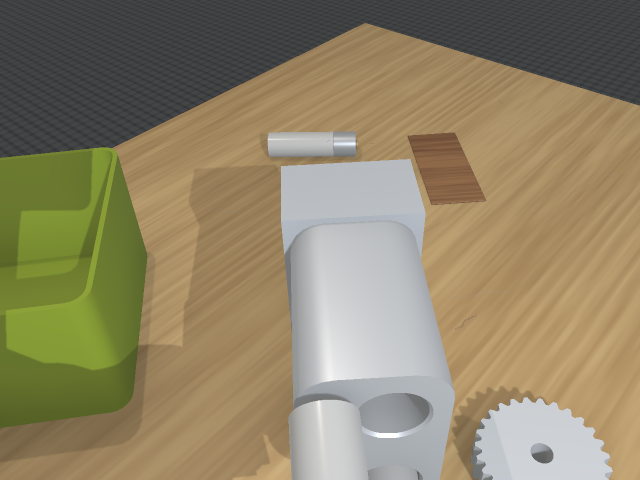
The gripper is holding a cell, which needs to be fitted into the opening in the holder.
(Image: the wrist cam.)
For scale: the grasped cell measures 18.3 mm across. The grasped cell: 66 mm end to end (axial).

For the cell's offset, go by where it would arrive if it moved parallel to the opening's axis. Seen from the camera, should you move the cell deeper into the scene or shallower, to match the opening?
Deeper

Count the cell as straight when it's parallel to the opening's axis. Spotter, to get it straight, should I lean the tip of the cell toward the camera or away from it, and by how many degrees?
Away from the camera, 8°

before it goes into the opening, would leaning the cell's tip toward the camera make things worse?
yes

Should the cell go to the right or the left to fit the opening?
It should go to the right.

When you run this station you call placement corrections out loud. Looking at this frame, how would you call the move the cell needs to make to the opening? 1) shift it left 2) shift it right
2
